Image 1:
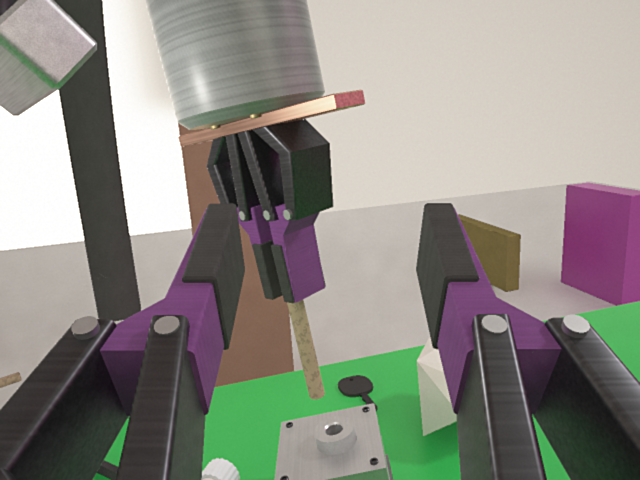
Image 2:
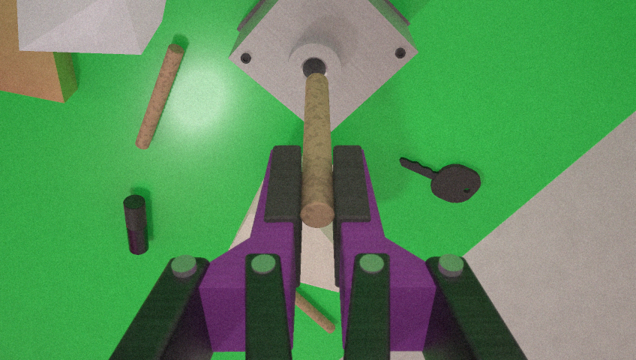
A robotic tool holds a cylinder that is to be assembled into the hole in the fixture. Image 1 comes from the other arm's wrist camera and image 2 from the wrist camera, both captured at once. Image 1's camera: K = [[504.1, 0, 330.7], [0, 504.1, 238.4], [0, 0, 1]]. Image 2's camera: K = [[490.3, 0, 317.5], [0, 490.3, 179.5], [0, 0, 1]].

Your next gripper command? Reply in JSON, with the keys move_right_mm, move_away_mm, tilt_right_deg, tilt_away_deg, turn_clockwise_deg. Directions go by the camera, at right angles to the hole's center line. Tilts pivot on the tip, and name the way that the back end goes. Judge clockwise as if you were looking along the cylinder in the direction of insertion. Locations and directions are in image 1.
{"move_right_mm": 4.4, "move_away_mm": 1.3, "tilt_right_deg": -1, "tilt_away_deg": -2, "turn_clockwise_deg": 0}
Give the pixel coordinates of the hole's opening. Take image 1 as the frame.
[333, 428]
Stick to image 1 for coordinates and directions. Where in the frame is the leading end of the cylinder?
[317, 395]
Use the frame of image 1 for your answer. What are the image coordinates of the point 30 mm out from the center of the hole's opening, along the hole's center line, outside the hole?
[322, 380]
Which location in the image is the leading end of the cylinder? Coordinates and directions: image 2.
[317, 83]
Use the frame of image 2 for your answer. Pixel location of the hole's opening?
[314, 70]
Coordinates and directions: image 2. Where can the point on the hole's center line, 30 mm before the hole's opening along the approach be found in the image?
[312, 101]
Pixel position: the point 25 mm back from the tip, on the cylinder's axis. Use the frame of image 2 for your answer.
[317, 116]
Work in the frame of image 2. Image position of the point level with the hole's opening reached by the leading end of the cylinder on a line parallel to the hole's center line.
[317, 60]
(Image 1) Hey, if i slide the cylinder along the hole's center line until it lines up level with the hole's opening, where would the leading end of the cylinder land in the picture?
[326, 432]
